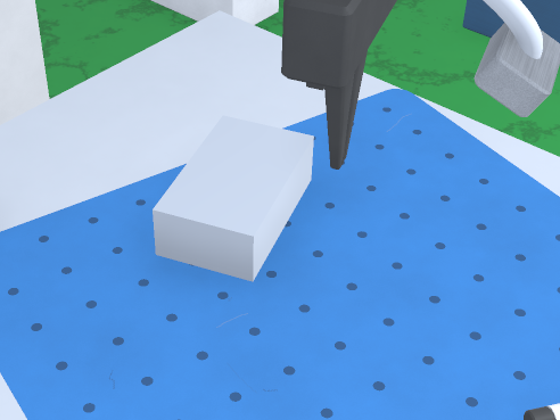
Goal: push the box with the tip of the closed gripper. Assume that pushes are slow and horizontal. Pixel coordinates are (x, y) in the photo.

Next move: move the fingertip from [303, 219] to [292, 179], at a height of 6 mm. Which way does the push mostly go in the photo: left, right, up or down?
up

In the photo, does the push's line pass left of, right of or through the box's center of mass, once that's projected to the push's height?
Right of it

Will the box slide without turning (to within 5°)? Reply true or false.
false
